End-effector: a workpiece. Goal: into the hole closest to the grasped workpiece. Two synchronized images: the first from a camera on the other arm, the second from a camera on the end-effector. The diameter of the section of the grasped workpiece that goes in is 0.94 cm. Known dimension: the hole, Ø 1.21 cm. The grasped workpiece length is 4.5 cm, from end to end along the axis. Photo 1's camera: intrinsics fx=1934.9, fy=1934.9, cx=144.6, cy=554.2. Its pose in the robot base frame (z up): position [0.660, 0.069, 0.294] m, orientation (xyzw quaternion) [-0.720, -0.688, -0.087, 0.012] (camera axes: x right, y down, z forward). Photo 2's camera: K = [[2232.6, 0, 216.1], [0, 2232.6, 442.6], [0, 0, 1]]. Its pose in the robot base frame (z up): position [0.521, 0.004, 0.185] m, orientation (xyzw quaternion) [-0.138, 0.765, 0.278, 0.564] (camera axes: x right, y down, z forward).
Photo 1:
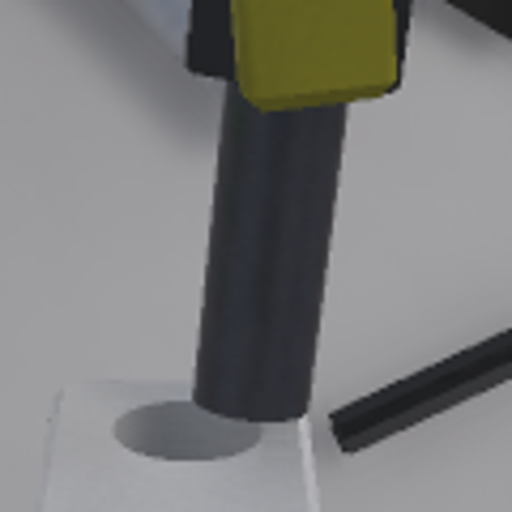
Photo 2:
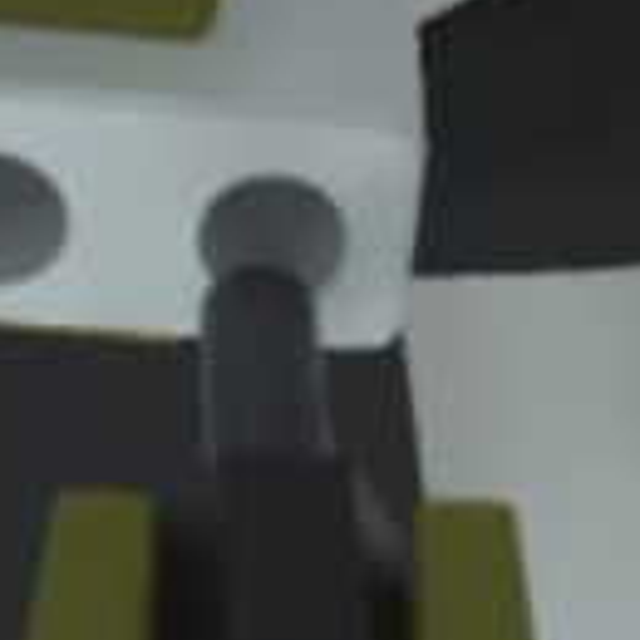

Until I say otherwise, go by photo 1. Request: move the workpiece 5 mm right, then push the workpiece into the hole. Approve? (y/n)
No. That move goes the wrong way. Tilt the workpiece's back end 5° left and 5° closer to the camera, pivoting on its leading end. Move the workpiece 5 mm left. Then guide it straight in.
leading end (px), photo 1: [250, 402]
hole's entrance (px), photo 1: [187, 430]
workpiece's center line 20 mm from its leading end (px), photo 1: [280, 152]
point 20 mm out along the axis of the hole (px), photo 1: [191, 188]
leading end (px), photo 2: [258, 312]
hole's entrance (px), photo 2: [272, 241]
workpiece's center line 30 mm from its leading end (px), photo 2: [277, 573]
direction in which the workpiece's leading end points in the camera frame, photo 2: [-0.03, -0.65, 0.76]
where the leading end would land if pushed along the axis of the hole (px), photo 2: [258, 294]
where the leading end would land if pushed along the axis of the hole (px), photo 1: [249, 434]
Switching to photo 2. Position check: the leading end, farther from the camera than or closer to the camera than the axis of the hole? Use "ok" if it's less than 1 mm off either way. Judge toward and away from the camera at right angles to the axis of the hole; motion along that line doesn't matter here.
farther
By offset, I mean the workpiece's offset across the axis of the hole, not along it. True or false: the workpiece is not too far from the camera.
False
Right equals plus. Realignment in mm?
1 mm
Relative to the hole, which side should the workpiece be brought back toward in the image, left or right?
Right
